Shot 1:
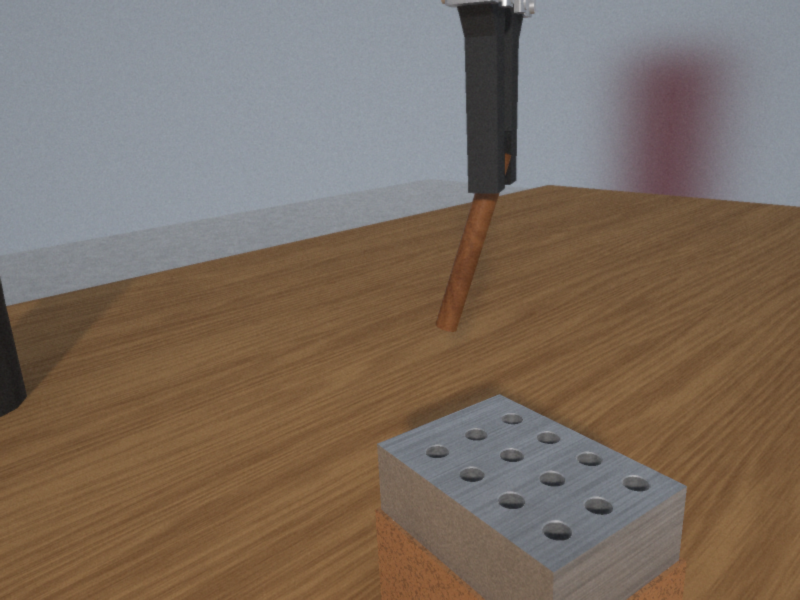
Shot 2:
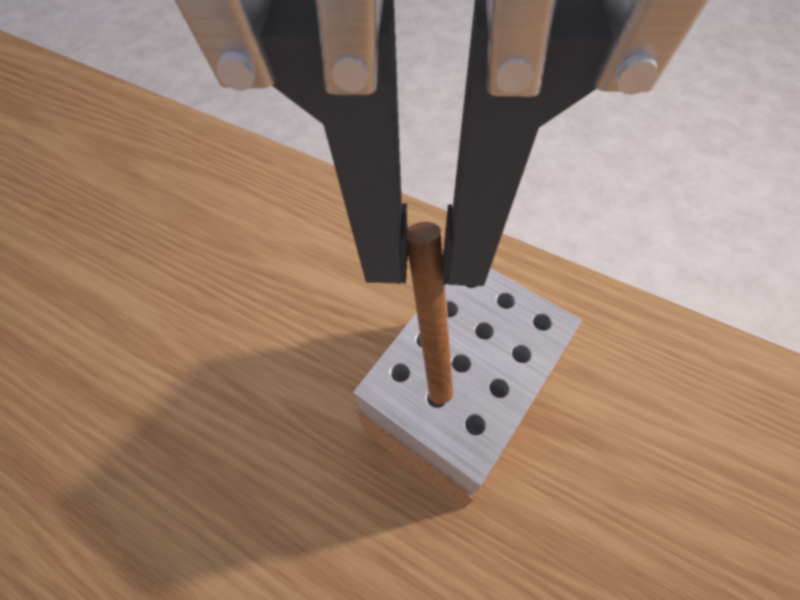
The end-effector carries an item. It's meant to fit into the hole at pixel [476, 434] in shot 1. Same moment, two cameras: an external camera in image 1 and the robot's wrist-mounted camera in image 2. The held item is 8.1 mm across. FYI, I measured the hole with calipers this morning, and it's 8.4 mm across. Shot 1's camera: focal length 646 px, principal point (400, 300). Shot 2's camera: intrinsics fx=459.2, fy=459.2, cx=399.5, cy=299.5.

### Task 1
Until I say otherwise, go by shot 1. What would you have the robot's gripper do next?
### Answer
Swing the item's back end 17° left, pivoting on its tip. Shift the item 0.0106 m right and 0.0032 m toward the camera. Then push it straight in.
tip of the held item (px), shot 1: (445, 327)
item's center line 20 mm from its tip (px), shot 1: (461, 276)
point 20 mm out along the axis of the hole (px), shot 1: (475, 386)
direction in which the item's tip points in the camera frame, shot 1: [-0.26, 0.92, 0.30]
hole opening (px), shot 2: (436, 397)
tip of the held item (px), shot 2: (441, 393)
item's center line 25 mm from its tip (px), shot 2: (435, 344)
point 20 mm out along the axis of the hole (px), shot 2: (438, 382)
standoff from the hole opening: 0.0424 m
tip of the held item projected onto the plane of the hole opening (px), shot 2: (435, 424)
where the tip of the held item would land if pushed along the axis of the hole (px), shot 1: (448, 429)
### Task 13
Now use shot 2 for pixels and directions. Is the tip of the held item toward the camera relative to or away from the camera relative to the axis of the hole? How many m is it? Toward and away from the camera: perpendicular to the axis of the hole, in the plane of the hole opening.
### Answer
toward, 0.0109 m
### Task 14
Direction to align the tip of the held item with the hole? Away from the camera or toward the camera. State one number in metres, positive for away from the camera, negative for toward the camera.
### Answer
0.0109
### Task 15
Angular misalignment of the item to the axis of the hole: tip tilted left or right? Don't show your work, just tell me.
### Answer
right
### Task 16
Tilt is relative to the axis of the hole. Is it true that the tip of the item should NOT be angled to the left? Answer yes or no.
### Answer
no
